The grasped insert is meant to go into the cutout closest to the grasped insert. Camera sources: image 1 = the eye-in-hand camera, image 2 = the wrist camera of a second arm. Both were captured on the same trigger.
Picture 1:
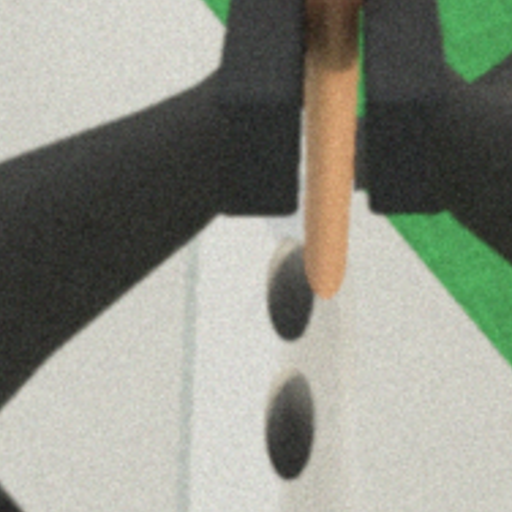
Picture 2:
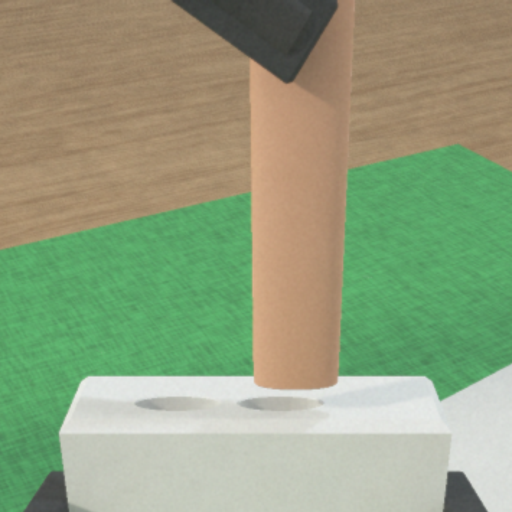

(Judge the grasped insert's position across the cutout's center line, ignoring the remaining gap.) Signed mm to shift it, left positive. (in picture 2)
2.1 mm
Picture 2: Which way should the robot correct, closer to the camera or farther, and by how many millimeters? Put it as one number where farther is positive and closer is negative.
+3.7 mm
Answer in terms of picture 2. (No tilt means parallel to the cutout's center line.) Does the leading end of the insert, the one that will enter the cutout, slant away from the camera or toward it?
away
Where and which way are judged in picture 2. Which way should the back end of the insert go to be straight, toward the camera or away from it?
Away from the camera, by 2°.
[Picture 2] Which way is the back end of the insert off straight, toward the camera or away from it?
Toward the camera, by 2°.
